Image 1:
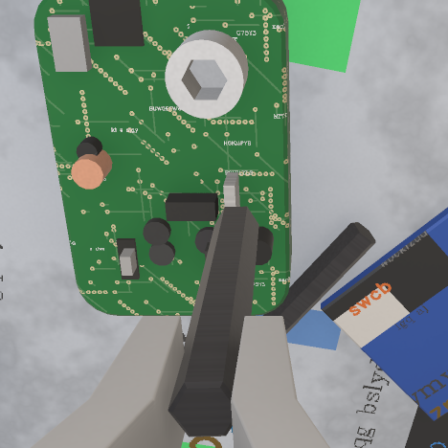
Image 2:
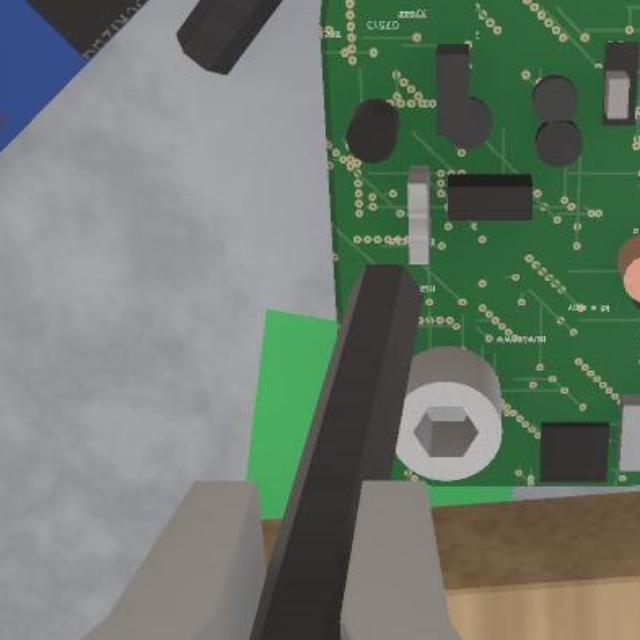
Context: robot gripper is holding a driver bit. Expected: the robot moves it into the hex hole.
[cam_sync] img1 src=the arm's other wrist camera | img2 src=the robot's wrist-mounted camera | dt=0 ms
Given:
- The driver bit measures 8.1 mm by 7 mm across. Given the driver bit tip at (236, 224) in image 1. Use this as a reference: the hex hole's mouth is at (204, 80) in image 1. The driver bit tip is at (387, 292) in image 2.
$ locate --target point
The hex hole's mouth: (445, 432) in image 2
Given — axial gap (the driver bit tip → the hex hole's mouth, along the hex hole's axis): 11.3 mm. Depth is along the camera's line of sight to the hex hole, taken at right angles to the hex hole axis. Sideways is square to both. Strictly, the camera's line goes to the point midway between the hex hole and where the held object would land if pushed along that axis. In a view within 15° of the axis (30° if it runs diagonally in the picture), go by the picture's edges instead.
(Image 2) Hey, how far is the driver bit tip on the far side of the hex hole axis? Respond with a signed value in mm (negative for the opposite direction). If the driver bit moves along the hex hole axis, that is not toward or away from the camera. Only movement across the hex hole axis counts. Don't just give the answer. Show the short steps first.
Image 2: tip at (387, 292), hex hole at (445, 432)
Image 1: tip at (236, 224), hex hole at (204, 80)
Let g be the gap along the axis, d the offset away from image 2's camera, and s the offset to the right in image 2
s ≈ -8.5 mm
In image 2 it looks -15.1 mm out along the axis: 0.48 g + 0.87 d + 0.05 s = -15.1
In image 1 it looks 18.8 mm out along the axis: 0.26 g - 0.86 d + 0.44 s = 18.8
Solving: g = 10.9 mm, d = -22.9 mm
Answer: -22.9
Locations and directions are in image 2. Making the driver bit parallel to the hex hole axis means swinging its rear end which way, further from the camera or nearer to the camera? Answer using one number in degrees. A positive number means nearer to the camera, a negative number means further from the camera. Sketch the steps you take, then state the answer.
If it were straight, the driver bit would be seen about 22° from end-on
It's seen about 27° from end-on
Its rear end leans 27 - 22 = 5° further from the camera, so its tip points nearer to the camera
Answer: 5
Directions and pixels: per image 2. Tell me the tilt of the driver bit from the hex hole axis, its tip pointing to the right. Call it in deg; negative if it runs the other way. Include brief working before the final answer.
Tip at (387, 292)
50 mm back along its center line: (315, 591)
If it were straight, that would be at (340, 551)
The difference has a component of 22.8 px to the left
At about 13.67 px/mm, that's 22.8 / 13.67 = 1.7 mm
Its rear end leans asin(1.7 / 50) = 2° that way, so its tip points to the right
Answer: 2
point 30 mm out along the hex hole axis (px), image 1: (176, 126)
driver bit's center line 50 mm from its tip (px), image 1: (213, 363)
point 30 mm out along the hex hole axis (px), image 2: (439, 570)
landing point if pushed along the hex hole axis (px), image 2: (393, 256)
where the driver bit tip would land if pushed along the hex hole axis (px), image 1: (242, 201)
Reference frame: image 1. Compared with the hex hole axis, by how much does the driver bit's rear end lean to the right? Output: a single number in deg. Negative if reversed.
1
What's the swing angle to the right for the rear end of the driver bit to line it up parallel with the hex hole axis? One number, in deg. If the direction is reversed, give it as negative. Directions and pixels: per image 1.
-1
